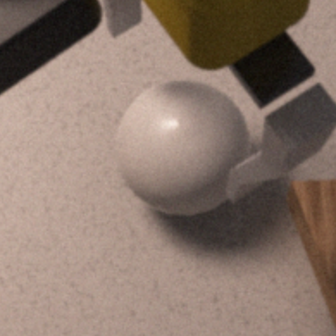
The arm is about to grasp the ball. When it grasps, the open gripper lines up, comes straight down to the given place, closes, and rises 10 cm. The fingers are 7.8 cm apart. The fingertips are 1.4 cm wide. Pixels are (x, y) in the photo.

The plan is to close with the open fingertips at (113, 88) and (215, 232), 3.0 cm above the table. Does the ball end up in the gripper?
Yes
